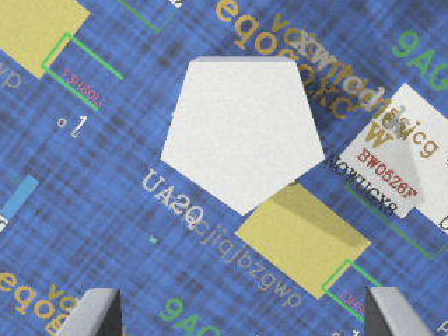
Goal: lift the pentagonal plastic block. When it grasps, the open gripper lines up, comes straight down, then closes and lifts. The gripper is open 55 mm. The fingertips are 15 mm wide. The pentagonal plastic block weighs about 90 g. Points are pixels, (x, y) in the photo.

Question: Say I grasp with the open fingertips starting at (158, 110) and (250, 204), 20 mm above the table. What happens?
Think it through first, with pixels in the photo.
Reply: Way in: clear.
The fingers overlap it by 20 mm from their tips.
Width at the pads: 45 mm
Once gripped, the pads press on it about 20° from head-on.
Weight: about 90 g
Center of mass: (242, 122), 23 mm horizontally from the middle of where it's gripped
The pads can hold that.
Answer: It's held firmly, and lifts cleanly.
